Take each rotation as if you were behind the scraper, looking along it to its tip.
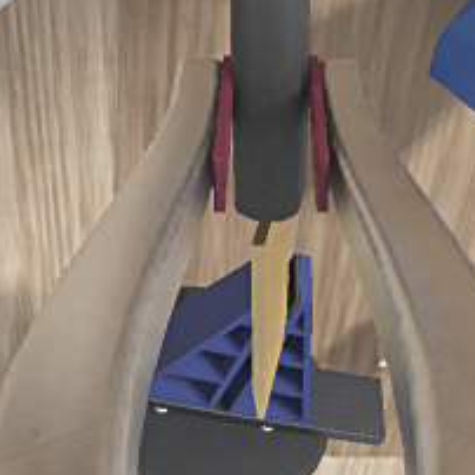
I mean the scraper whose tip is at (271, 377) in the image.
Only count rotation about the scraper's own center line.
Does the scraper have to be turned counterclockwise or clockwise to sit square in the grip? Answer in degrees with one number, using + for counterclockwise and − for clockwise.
+10

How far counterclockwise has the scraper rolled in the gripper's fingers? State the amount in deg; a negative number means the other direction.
-10
